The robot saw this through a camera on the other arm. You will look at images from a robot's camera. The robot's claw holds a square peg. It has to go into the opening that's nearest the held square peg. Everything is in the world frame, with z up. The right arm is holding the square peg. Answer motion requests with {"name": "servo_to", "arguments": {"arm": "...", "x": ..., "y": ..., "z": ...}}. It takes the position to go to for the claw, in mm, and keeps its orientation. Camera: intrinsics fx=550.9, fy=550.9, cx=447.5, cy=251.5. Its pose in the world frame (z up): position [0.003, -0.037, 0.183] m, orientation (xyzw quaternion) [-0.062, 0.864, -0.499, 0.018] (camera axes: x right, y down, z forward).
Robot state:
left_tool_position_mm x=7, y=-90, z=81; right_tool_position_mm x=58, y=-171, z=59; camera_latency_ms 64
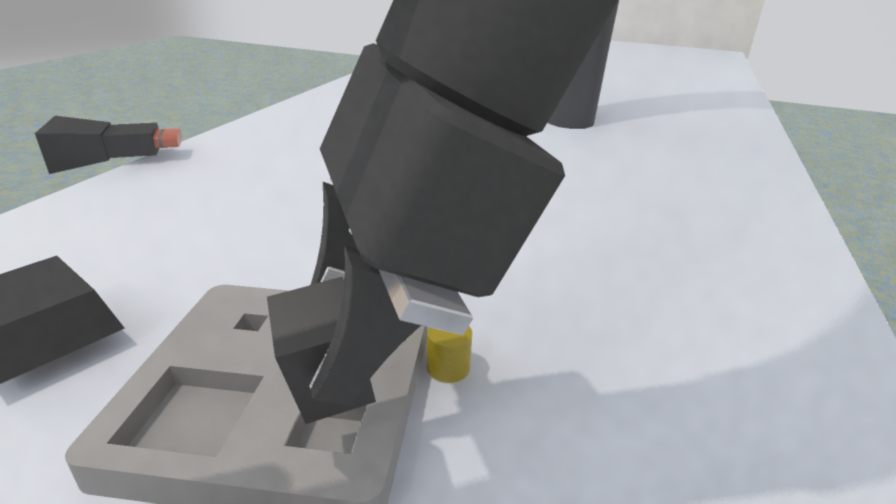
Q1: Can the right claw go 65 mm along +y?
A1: {"name": "servo_to", "arguments": {"arm": "right", "x": 58, "y": -106, "z": 59}}
